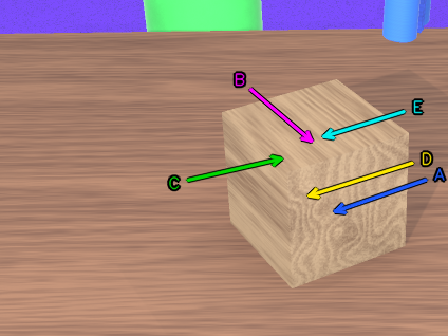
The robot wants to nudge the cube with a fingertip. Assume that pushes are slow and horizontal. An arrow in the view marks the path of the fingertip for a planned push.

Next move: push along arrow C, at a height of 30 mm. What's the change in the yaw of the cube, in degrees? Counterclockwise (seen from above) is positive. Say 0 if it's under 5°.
-34
